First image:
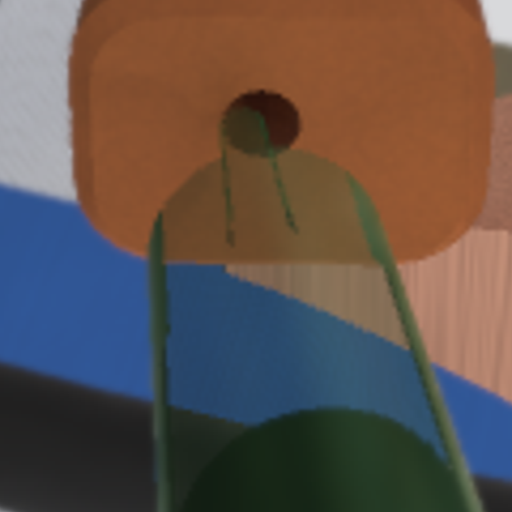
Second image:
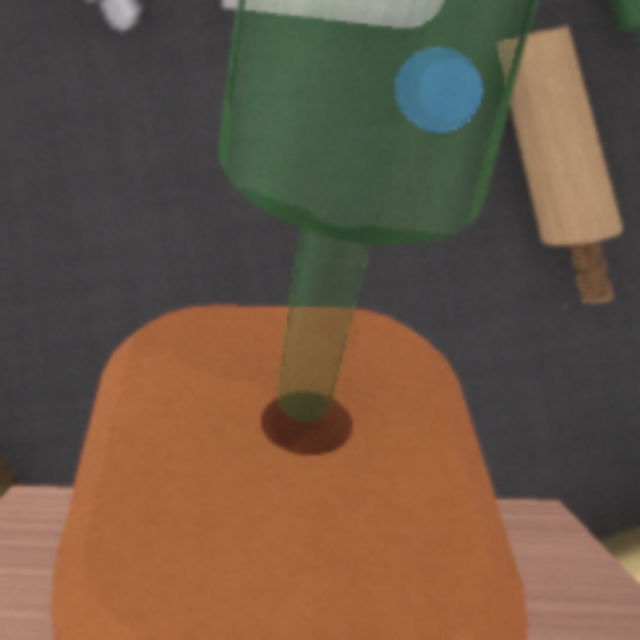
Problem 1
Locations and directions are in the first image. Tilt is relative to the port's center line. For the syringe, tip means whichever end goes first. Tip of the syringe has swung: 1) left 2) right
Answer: 1

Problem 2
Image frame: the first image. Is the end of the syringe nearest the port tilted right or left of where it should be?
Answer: left

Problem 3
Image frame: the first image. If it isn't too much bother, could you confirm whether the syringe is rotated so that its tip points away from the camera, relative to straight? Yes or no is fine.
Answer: Yes

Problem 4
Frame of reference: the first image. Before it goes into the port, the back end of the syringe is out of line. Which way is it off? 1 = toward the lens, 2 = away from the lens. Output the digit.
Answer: 1

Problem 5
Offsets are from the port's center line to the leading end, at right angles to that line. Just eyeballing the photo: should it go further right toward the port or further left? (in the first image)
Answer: It should go further right.

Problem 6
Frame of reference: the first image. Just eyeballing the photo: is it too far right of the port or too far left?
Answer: It's too far left.

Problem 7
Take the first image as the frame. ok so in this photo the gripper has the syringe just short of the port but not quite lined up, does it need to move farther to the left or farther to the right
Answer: farther to the right
